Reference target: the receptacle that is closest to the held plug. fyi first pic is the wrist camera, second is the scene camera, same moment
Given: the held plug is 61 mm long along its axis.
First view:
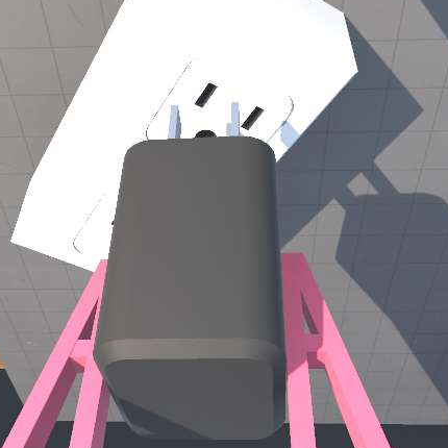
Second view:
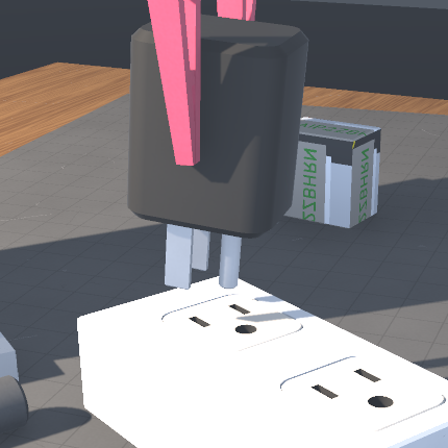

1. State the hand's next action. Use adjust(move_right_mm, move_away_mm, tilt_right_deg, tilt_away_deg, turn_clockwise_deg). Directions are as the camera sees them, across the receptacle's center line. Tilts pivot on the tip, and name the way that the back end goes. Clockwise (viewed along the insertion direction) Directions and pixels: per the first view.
adjust(2.2, 5.9, 0, -5, 35)
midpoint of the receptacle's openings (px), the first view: [218, 122]
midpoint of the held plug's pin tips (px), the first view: [208, 130]
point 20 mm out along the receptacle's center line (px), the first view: [216, 179]
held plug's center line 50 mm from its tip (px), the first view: [199, 337]
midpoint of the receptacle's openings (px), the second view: [231, 321]
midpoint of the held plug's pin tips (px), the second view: [205, 281]
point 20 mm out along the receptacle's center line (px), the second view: [230, 247]
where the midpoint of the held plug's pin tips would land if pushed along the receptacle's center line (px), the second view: [206, 321]
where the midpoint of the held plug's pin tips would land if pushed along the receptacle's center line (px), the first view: [209, 101]
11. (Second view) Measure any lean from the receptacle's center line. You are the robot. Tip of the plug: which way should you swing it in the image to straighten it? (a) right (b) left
a
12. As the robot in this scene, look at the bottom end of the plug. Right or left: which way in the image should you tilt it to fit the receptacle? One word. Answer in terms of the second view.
right
